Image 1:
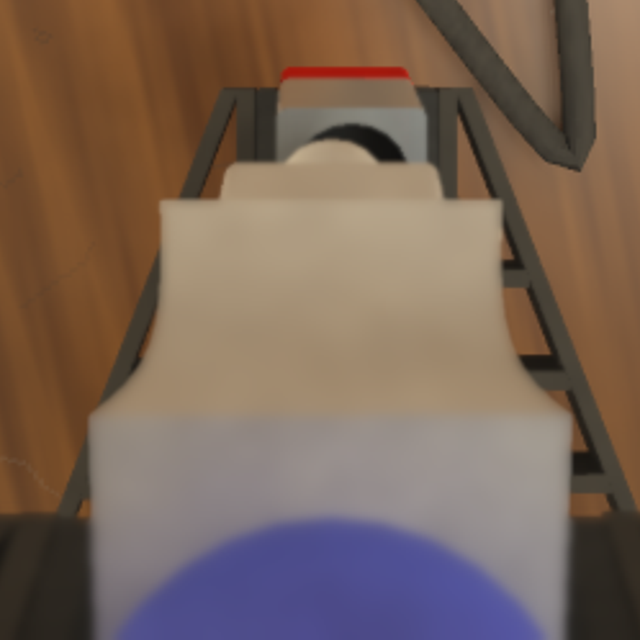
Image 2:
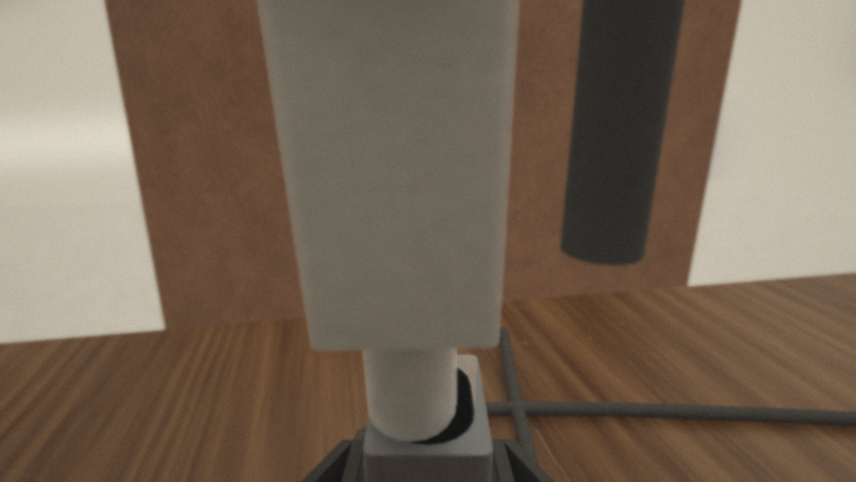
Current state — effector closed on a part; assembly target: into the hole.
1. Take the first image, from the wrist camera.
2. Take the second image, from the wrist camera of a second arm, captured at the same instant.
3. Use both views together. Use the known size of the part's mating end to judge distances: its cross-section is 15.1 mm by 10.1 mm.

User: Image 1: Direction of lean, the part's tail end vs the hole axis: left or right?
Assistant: left
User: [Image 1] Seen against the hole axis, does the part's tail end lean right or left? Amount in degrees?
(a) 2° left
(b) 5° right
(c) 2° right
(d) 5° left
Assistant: a
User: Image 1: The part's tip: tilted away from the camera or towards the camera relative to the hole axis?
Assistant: towards
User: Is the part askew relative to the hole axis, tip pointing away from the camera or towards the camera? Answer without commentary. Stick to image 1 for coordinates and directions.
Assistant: towards
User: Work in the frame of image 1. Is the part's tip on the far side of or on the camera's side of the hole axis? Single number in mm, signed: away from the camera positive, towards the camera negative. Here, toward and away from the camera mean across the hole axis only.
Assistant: 0.3
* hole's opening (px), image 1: (351, 209)
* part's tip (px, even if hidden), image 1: (331, 216)
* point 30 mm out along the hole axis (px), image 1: (364, 320)
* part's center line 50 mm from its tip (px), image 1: (330, 552)
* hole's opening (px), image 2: (427, 397)
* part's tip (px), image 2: (412, 393)
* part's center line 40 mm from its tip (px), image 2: (397, 31)
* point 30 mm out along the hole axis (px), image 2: (427, 149)
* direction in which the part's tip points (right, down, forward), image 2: [0.02, 0.90, 0.44]
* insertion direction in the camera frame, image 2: [0.00, 0.94, 0.34]
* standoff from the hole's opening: 1.0 mm
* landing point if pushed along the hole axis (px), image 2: (412, 399)
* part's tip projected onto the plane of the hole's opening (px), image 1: (331, 213)
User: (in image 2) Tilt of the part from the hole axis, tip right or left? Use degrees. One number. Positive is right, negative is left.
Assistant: 1
